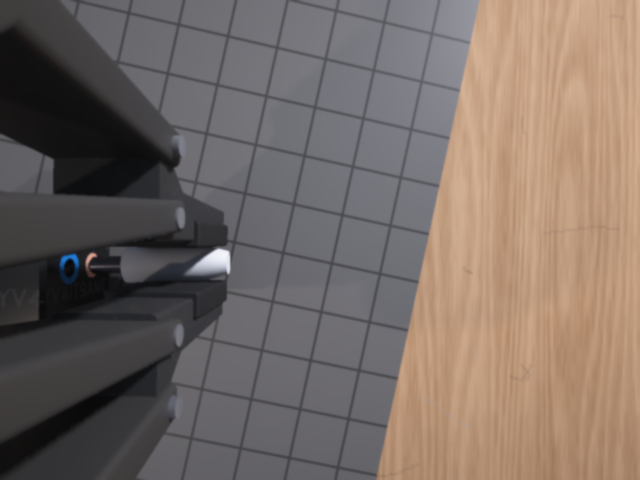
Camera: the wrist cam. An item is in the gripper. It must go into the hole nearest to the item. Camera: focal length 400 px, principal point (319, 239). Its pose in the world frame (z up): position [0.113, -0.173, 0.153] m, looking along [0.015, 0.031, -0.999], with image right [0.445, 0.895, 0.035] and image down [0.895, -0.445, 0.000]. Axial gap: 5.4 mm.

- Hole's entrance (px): (69, 267)
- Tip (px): (91, 265)
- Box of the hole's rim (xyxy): [63, 258, 75, 277]
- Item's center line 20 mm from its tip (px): (157, 263)
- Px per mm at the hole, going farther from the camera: 1.9
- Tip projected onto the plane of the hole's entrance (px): (73, 265)
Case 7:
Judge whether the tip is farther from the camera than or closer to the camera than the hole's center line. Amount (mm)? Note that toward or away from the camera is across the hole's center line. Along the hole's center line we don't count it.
2.2 mm farther
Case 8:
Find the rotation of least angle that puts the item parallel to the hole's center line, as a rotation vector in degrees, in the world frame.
[2, -1, -2]
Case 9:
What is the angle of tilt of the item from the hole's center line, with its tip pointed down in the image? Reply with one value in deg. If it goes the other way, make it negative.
2
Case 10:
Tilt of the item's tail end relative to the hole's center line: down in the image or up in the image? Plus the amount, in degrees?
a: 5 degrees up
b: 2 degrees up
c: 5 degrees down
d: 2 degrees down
b
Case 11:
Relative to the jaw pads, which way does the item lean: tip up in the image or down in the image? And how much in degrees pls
2 degrees down
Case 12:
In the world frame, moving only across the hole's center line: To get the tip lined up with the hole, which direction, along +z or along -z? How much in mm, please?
2.3 mm +z
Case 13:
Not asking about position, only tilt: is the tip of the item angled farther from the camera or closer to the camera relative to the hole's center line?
Closer
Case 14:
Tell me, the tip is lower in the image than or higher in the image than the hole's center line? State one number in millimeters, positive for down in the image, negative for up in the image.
-0.9
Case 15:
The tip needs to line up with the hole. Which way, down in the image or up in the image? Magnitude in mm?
0.9 mm down
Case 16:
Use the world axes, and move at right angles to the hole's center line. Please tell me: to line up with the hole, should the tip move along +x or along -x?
+x
